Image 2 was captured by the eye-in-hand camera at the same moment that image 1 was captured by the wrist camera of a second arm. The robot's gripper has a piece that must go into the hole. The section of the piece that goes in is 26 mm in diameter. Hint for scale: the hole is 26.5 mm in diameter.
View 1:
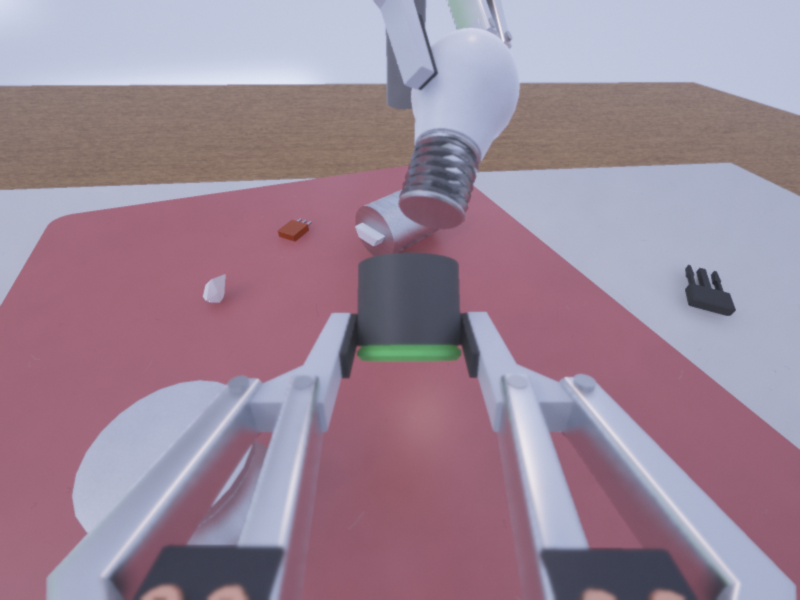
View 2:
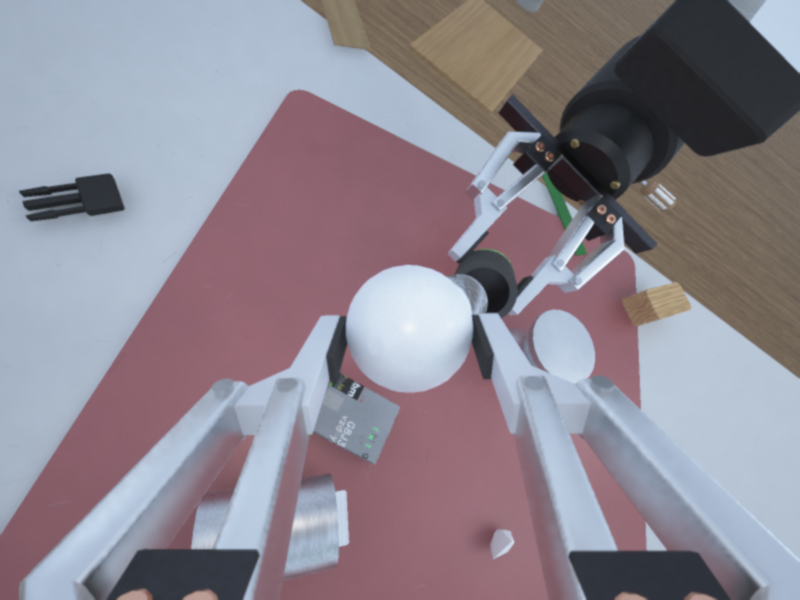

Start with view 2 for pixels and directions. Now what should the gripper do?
Tilt the piece's back end 15° to the right and 6° away from the viewer, pivoting on its leading end. Shift the piece 9.7 mm to the right and 1.0 mm away from the viewer. Then guide it straight in.
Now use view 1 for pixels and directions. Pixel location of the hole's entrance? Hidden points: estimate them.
(408, 266)
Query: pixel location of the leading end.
(430, 213)
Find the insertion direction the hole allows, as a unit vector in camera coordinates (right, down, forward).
[0.01, 0.99, -0.15]
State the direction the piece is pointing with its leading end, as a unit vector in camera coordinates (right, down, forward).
[-0.27, 0.94, -0.21]
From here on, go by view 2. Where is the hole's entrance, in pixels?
(483, 292)
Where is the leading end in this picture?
(461, 300)
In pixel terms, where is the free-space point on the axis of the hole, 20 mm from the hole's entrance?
(481, 305)
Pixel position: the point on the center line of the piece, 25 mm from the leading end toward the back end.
(440, 311)
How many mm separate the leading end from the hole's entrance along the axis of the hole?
21.0 mm
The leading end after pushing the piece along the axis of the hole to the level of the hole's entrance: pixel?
(464, 287)
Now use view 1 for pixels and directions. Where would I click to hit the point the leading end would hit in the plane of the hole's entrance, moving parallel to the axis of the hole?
(431, 269)
